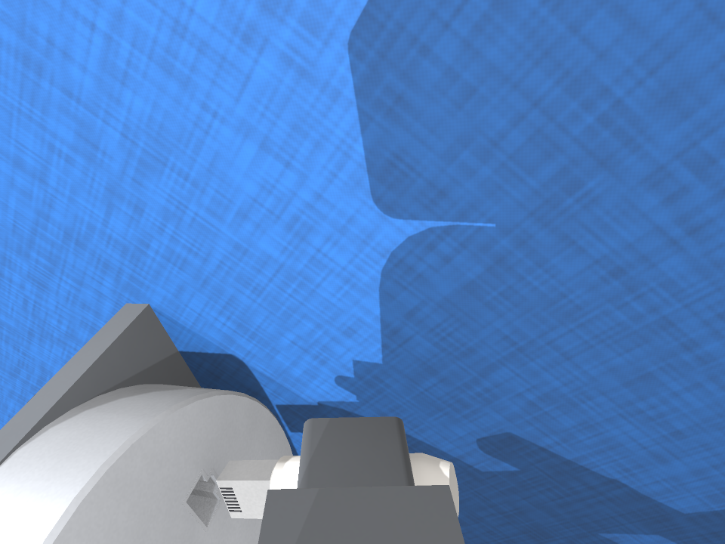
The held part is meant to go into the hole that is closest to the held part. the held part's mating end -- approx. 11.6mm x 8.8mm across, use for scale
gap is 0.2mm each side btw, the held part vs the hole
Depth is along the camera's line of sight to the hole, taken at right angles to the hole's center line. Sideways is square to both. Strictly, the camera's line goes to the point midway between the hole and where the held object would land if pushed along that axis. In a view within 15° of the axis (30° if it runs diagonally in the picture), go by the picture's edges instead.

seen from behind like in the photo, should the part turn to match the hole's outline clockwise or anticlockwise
anticlockwise
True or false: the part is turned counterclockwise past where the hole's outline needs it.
False
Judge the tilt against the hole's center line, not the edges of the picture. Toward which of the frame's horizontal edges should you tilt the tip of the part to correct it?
Toward the top edge
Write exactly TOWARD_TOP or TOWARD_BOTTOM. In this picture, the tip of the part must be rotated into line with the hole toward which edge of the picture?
TOWARD_TOP
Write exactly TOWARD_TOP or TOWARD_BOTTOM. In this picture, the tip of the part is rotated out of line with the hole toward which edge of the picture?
TOWARD_BOTTOM
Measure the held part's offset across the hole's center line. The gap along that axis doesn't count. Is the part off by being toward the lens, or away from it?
Away from the lens, 1 mm.
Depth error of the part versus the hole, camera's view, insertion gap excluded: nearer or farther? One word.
farther
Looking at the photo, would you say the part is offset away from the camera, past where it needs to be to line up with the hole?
Yes
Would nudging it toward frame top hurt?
Yes
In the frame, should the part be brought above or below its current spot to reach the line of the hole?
Below
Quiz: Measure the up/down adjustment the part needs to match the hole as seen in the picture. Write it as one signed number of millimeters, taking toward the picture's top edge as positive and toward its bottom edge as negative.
-4 mm
